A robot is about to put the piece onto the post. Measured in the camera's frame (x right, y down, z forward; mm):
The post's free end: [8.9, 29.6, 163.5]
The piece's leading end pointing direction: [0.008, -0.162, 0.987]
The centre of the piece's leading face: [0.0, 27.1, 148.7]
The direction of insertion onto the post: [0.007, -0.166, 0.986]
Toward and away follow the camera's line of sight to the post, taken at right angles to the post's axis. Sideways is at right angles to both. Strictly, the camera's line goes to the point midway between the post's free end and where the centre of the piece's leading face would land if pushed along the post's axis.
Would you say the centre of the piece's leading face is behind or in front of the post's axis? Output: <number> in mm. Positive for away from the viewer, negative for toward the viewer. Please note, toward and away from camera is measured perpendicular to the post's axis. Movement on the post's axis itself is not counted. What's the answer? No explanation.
-5.4
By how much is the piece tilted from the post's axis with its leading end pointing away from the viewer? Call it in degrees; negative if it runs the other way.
0
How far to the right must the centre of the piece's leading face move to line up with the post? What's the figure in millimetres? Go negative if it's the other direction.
+8.5
